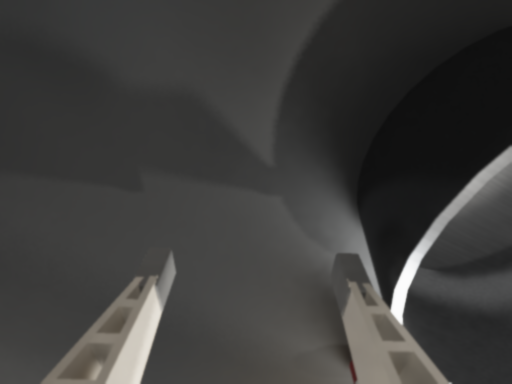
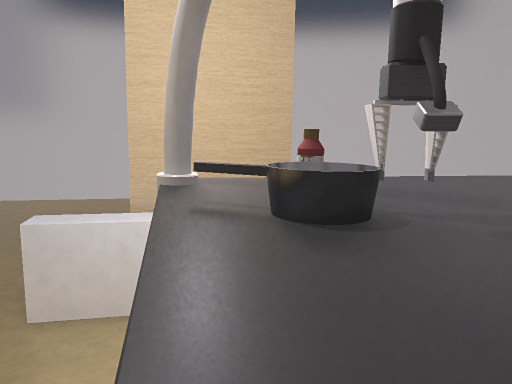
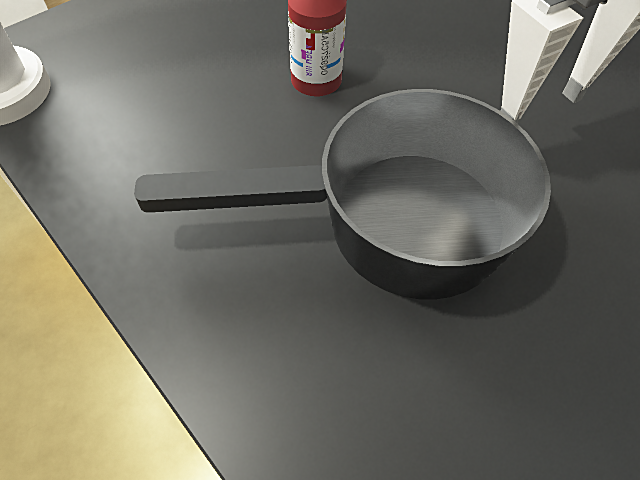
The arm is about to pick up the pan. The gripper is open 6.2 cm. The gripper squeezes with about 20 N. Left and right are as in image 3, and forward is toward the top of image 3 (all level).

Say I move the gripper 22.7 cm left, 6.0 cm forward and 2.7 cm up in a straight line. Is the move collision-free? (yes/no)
no
